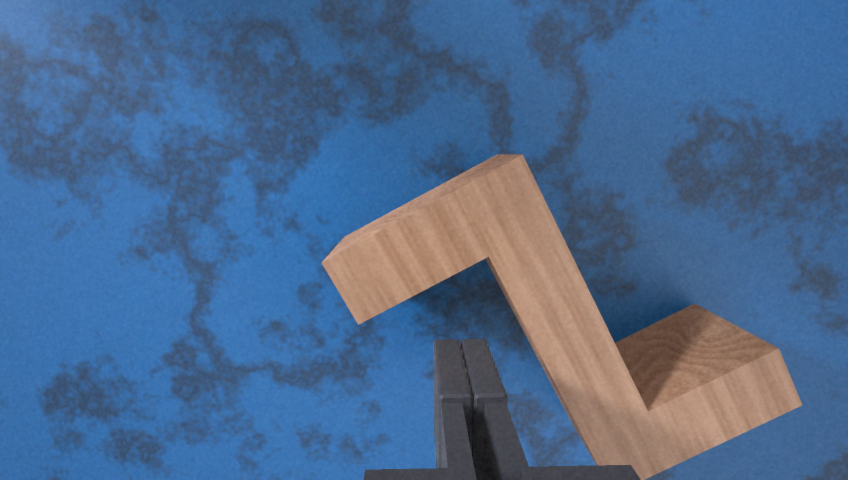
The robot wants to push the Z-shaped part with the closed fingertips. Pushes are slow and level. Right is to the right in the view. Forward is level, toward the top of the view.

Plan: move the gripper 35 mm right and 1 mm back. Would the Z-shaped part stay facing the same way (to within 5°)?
No.

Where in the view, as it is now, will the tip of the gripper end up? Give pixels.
(603, 391)

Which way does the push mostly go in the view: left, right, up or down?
right

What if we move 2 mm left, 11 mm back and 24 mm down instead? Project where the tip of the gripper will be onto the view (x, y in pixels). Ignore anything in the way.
(444, 382)

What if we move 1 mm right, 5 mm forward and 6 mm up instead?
(466, 377)

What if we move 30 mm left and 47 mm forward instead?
(330, 193)

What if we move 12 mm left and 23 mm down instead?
(411, 349)
